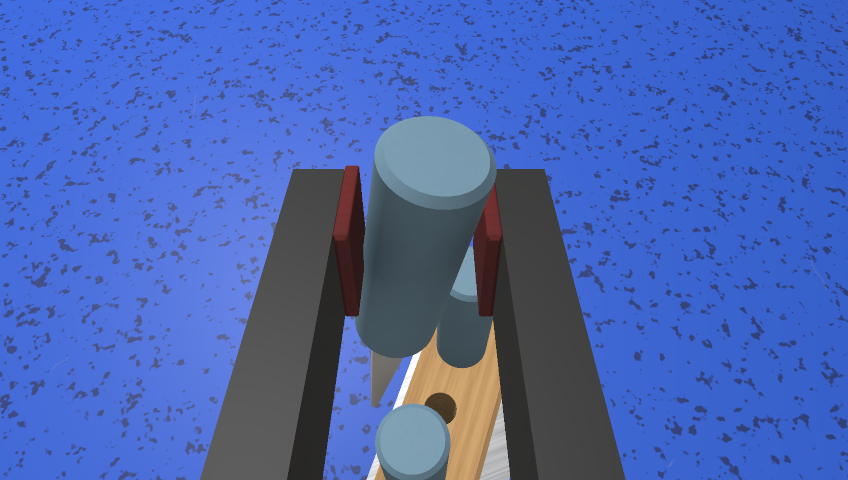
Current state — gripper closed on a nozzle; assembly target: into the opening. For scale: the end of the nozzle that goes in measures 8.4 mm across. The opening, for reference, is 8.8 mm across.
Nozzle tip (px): (374, 403)
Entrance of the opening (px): (440, 408)
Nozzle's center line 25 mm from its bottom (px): (384, 364)
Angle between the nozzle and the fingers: 77.5°
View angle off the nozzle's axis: 18.4°
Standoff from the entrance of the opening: 15.7 mm
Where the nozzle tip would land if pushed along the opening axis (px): (379, 421)
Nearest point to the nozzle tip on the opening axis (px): (441, 390)
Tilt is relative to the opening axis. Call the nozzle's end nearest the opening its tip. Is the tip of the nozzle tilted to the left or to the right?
The tip is tilted to the left.
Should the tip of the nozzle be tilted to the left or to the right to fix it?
The tip should be tilted to the right.
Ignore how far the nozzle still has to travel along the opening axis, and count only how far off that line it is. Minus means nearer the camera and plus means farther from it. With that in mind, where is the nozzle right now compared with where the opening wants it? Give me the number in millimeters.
-1.4 mm
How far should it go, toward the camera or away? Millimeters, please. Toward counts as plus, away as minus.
-1.4 mm
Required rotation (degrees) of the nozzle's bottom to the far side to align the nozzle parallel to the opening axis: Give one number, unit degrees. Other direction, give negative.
0.7
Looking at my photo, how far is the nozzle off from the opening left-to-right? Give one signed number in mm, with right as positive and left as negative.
-16.4 mm
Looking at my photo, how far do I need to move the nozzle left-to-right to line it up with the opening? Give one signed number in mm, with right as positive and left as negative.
+16.4 mm
